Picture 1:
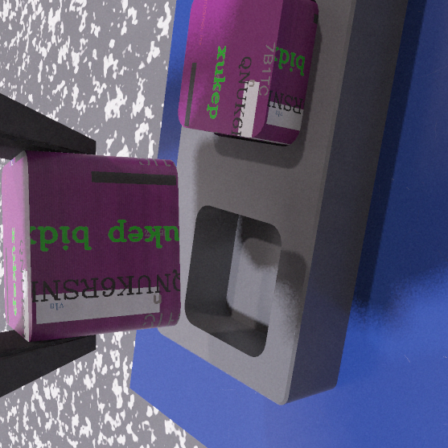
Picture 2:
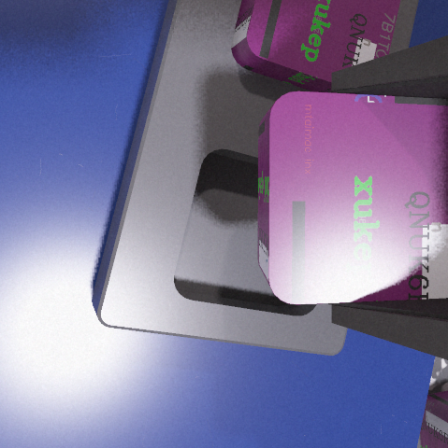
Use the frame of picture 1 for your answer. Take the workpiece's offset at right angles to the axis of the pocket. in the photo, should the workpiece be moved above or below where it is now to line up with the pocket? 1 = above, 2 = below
2
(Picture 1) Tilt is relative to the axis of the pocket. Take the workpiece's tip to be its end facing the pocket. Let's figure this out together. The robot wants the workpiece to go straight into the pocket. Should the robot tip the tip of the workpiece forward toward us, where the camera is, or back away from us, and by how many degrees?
Back away from us, 13 degrees.
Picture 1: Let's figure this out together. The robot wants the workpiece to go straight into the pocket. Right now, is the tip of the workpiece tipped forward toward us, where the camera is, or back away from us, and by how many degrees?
Forward toward us, 13 degrees.
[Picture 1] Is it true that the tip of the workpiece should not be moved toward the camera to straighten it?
Yes
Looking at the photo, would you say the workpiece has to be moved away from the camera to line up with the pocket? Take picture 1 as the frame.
Yes
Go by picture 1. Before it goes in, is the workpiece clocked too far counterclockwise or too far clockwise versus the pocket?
counterclockwise
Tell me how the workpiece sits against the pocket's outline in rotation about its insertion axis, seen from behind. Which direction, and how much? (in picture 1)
Counterclockwise, 13 degrees
